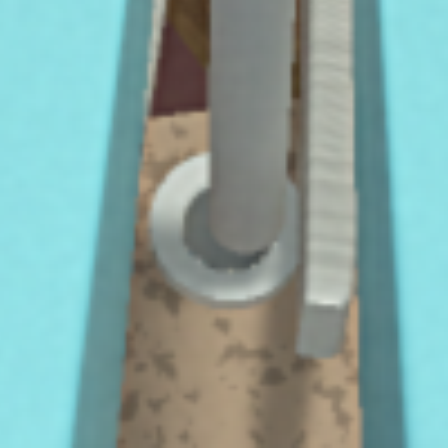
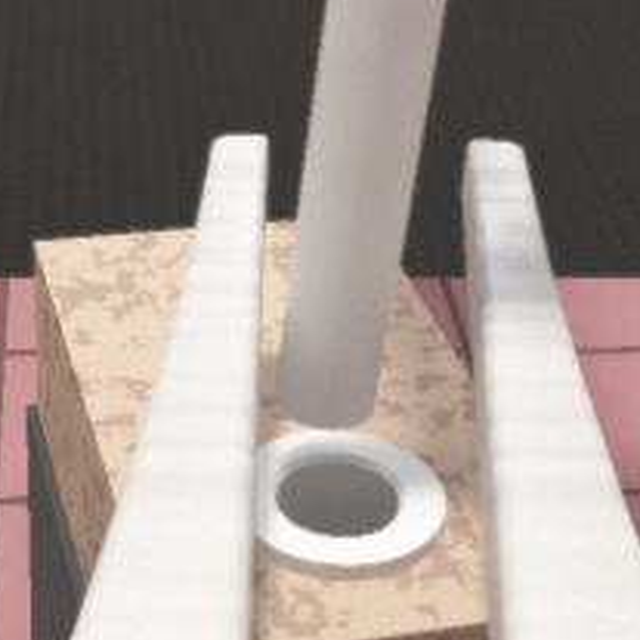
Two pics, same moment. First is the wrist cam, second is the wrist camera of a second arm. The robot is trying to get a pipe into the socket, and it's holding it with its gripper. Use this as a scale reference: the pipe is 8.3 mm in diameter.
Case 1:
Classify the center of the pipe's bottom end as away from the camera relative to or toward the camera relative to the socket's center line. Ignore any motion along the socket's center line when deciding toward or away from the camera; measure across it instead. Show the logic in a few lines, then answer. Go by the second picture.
The second picture: leading end at (323, 400), socket at (338, 494)
The first picture: leading end at (246, 215), socket at (228, 222)
Let g be the gap along the axis, d the offset away from the second picture's camera, and s the offset to the right in the second picture
s ≈ -1.9 mm
In the second picture it looks 7.5 mm out along the axis: 0.79 g + 0.61 d = 7.5
In the first picture it looks 0.8 mm out along the axis: 0.54 g - 0.84 d + 0.03 s = 0.8
Solving: g = 6.9 mm, d = 3.4 mm
=> Away
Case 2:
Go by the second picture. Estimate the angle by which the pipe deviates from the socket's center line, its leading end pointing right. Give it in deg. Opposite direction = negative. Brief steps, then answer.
Leading end at (323, 400)
30 mm back along its center line: (376, 64)
If it were straight, that would be at (353, 62)
The difference has a component of 23.2 px right
At about 13.76 px/mm, that's 23.2 / 13.76 = 1.7 mm
Its top leans asin(1.7 / 30) = 3° that way, so its leading end points left
=> -3
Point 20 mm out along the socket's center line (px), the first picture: (242, 109)
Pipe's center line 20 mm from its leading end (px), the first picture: (249, 97)
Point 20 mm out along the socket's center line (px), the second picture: (358, 286)
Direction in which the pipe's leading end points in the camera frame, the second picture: [-0.12, 0.83, 0.54]
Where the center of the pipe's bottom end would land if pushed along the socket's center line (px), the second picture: (318, 468)
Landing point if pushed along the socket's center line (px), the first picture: (241, 253)
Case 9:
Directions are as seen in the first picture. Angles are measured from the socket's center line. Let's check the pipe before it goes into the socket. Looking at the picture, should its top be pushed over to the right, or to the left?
Right
